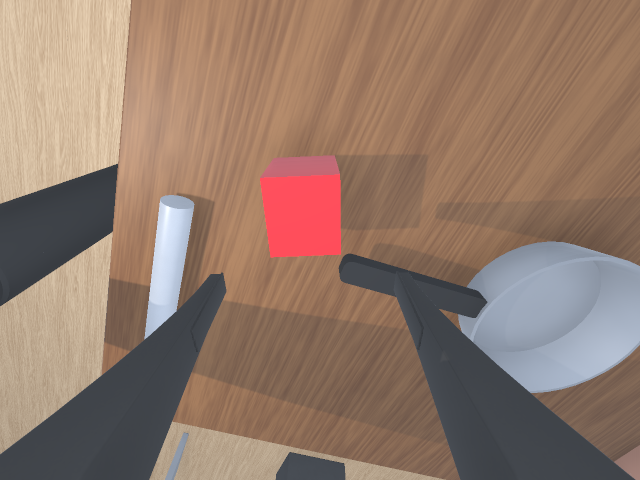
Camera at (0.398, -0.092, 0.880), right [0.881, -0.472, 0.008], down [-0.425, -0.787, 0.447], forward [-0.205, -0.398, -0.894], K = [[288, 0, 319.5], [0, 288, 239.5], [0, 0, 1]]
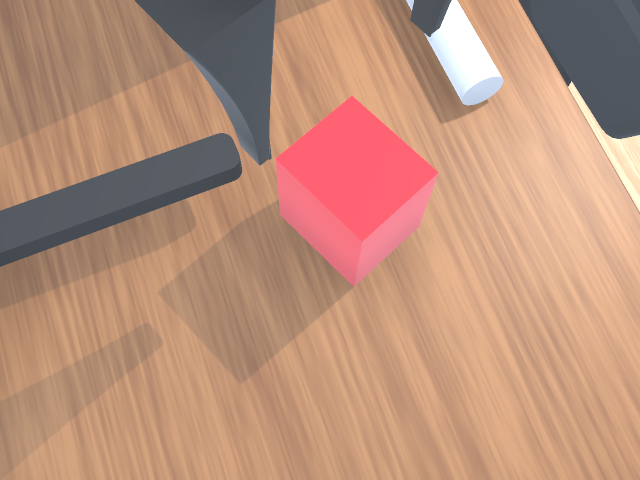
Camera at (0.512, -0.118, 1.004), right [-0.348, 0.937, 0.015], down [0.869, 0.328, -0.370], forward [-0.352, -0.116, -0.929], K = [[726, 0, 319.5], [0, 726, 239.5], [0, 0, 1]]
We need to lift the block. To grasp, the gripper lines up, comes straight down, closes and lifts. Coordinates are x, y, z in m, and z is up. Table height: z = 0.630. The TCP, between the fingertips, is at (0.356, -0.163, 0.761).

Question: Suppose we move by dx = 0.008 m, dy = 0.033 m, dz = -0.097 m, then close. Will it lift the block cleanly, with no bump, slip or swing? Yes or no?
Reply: Yes

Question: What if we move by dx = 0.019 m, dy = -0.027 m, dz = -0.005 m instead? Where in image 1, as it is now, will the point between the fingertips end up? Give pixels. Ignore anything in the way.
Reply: (365, 298)

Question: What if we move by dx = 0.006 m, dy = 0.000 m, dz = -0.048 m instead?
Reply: (319, 234)

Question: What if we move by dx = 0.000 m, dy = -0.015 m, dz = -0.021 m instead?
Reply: (323, 279)

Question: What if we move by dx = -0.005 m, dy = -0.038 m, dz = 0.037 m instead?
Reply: (340, 397)

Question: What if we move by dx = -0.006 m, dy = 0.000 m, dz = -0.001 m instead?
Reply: (300, 284)

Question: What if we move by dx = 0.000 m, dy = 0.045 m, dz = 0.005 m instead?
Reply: (257, 209)

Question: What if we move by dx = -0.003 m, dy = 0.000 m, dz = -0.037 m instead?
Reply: (307, 248)

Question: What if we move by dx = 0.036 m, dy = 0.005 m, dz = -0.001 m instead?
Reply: (373, 242)
